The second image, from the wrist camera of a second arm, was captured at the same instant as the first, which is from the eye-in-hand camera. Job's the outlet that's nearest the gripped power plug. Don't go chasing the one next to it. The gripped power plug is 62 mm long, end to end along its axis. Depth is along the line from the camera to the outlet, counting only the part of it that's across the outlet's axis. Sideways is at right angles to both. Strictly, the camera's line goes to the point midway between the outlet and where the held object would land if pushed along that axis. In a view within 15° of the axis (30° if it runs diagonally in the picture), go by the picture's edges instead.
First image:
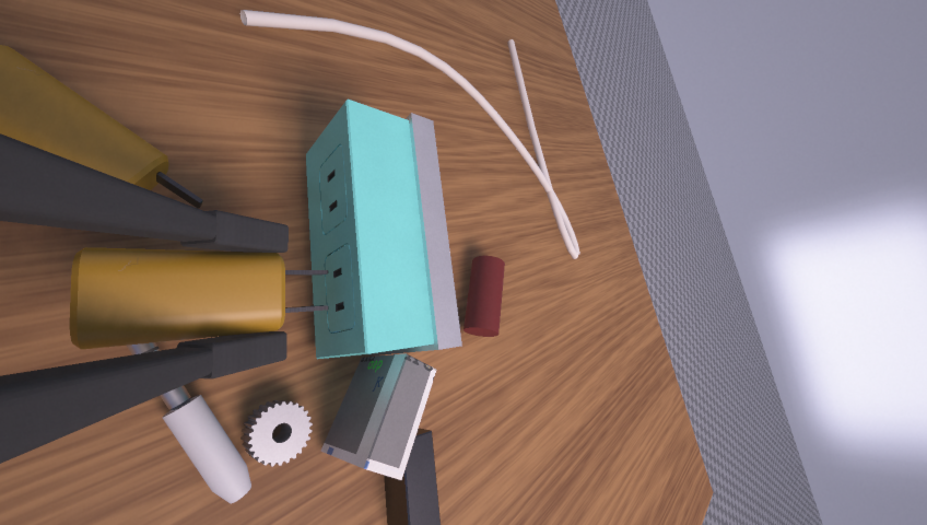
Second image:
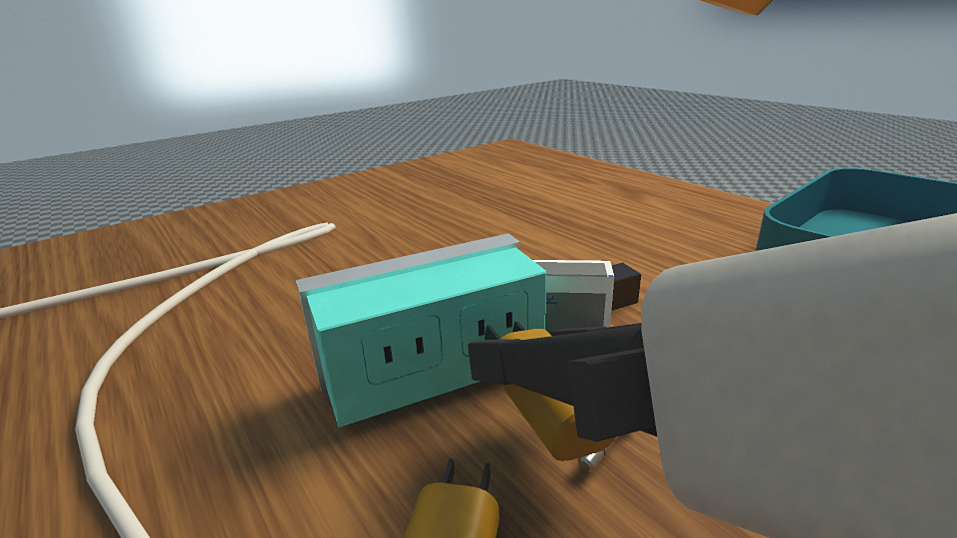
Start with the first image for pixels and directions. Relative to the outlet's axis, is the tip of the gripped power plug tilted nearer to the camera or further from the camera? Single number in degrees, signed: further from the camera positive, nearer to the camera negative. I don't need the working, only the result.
-3
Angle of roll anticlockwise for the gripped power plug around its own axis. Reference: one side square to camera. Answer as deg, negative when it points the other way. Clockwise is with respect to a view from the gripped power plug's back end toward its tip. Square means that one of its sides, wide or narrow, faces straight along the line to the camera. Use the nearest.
0
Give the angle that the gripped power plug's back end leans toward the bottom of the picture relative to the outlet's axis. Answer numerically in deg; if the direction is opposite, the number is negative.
1
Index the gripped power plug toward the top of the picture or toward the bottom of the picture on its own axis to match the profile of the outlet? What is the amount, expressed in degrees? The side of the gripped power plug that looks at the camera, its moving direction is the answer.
10° up
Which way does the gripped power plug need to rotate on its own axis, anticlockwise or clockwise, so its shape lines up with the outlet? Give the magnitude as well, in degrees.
10° anticlockwise
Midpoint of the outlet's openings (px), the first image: (338, 289)
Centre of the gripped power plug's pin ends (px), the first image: (325, 289)
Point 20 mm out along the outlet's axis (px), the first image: (280, 290)
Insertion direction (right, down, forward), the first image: [0.74, 0.03, 0.67]
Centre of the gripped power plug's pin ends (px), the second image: (500, 329)
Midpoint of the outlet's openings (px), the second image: (495, 323)
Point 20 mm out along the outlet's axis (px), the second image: (518, 349)
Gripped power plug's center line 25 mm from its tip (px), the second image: (531, 365)
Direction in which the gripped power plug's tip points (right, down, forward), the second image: [-0.42, -0.45, 0.79]
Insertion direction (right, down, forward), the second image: [-0.41, -0.40, 0.82]
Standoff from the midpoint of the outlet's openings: 5 mm
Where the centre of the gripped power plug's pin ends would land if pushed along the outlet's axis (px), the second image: (495, 323)
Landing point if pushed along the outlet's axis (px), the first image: (338, 289)
